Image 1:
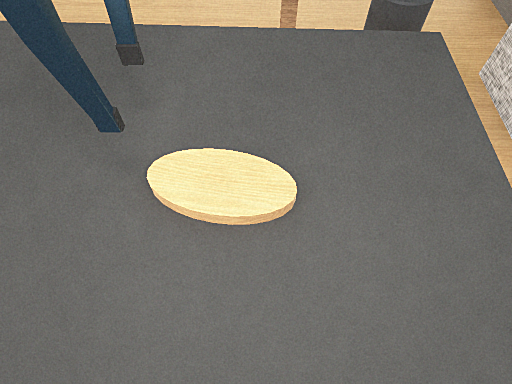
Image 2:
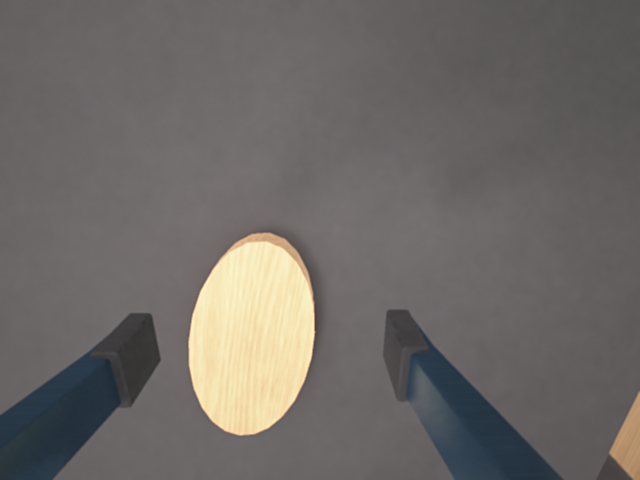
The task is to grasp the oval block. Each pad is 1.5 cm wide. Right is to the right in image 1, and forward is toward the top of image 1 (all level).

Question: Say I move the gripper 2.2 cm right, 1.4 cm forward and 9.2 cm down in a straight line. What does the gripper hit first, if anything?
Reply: The oval block
